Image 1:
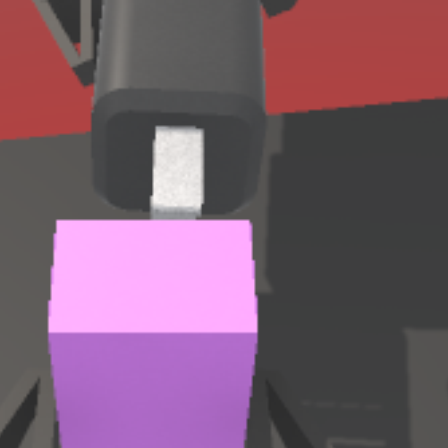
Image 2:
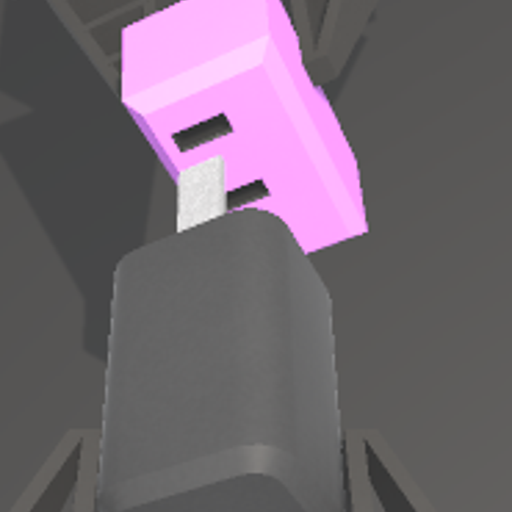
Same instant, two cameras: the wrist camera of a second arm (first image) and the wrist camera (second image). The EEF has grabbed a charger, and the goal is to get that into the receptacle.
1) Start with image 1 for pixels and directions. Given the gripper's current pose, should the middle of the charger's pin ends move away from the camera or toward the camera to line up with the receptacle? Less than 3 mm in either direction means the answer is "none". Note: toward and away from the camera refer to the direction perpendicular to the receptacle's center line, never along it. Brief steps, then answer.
Image 1: tip at (174, 247), receptacle at (176, 292)
Image 2: tip at (223, 198), receptacle at (222, 165)
Let g be the gap along the axis, d the offset away from image 1's camera, and s the offset to the right in image 1
s ≈ -0.2 mm
In image 1 it looks 5.8 mm out along the axis: 0.74 g - 0.67 d = 5.8
In image 2 it looks 4.3 mm out along the axis: 0.63 g + 0.72 d + 0.29 s = 4.3
Solving: g = 7.4 mm, d = -0.4 mm
Final answer: none
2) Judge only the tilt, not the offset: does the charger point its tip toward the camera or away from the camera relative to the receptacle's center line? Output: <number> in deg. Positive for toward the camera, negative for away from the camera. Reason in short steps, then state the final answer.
Tip at (174, 247)
50 mm back along its center line: (181, 16)
If it were straight, that would be at (171, 20)
The difference has a component of 4.2 px toward the camera
At about 5.51 px/mm, that's 4.2 / 5.51 = 0.8 mm
Its back end leans asin(0.8 / 50) = 1° that way, so its tip points away from the camera
Final answer: -1
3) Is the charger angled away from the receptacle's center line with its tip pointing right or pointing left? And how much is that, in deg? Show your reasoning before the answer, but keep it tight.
Tip at (174, 247)
50 mm back along its center line: (181, 16)
If it were straight, that would be at (171, 20)
The difference has a component of 10.0 px right
At about 6.3 px/mm, that's 10.0 / 6.3 = 1.6 mm
Its back end leans asin(1.6 / 50) = 2° that way, so its tip points left
Final answer: left, 2°
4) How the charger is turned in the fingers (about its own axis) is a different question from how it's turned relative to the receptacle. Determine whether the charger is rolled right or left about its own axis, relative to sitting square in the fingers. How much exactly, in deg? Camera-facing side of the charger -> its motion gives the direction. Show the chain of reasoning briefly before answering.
Across its tip, its midline runs from (149, 246) to (198, 248)
Square in the fingers, that would run from (152, 254) to (196, 240)
So it's rolled about 27° right
Final answer: right, 27°
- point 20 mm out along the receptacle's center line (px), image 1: (174, 184)
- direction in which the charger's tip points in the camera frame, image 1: [-0.04, 0.81, -0.59]
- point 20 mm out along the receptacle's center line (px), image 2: (227, 264)
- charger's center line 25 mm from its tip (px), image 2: (223, 330)
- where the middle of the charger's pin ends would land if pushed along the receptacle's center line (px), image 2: (222, 163)
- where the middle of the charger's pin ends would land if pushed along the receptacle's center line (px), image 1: (174, 290)
